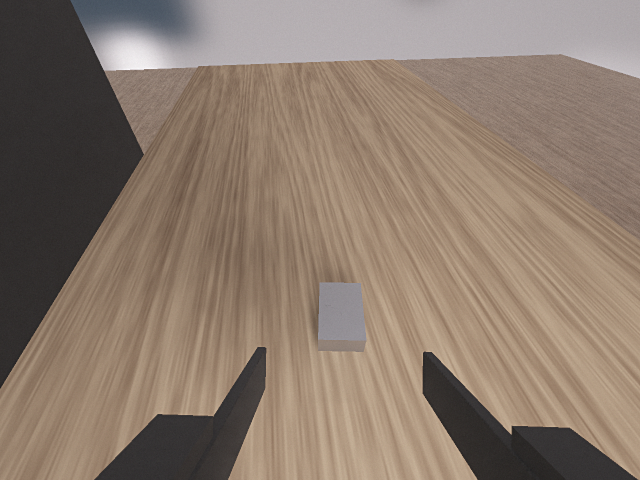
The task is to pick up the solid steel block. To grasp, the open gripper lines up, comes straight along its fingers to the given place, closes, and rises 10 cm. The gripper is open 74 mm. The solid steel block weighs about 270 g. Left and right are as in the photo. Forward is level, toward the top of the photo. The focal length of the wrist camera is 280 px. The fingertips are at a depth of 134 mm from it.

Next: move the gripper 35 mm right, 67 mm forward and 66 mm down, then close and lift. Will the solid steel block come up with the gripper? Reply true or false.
false

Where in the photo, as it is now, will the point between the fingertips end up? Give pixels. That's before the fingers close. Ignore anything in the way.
(376, 315)
